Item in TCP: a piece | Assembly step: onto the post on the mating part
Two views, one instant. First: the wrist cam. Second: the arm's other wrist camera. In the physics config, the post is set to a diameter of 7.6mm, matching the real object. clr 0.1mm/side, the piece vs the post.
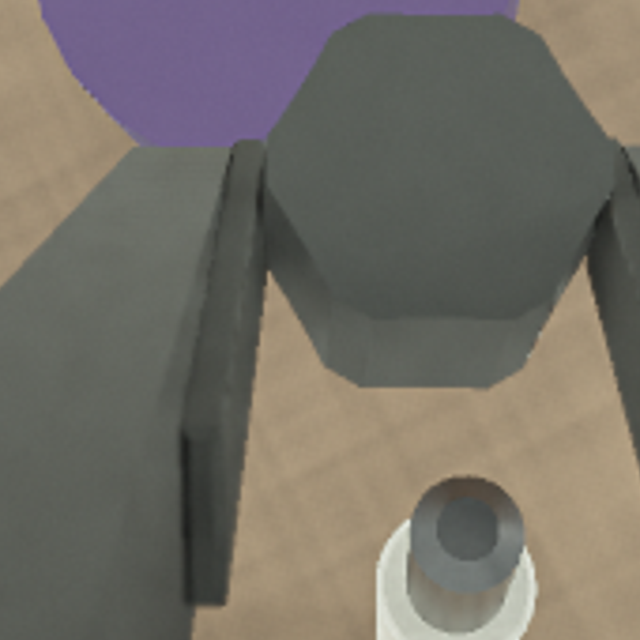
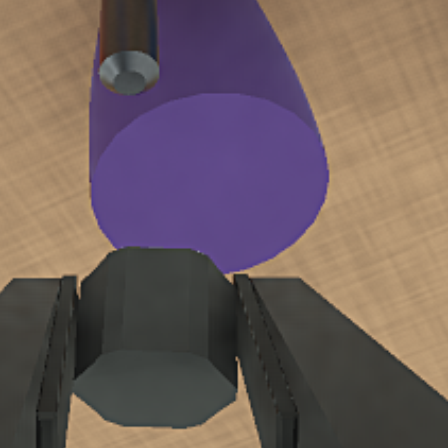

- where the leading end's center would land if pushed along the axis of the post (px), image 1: [415, 337]
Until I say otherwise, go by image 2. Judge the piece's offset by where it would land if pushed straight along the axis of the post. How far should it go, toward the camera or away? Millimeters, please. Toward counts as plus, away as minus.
+12.7 mm
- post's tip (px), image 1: [468, 529]
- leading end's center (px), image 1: [421, 245]
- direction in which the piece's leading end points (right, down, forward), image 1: [-0.03, 0.43, 0.90]
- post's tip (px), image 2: [129, 82]
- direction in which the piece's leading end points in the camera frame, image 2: [0.06, -0.77, 0.64]
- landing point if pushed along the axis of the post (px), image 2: [154, 153]
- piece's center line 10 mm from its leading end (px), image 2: [155, 361]
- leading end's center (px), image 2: [157, 288]
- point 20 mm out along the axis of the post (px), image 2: [130, 203]
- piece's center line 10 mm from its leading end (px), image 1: [434, 186]
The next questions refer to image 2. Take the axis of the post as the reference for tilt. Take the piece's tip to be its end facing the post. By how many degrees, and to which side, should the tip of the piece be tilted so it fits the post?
3° to the left
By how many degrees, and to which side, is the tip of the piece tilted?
3° to the right
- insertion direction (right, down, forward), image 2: [0.01, -0.74, 0.67]
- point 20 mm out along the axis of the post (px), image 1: [480, 472]
